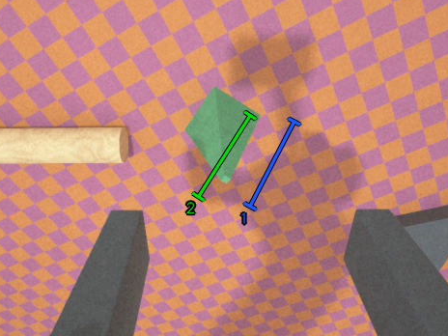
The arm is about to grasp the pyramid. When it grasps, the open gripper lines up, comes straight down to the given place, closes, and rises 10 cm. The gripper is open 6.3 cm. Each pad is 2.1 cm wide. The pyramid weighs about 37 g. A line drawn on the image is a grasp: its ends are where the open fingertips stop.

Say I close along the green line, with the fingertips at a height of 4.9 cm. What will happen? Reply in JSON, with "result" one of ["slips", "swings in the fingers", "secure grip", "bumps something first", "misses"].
{"result": "secure grip"}
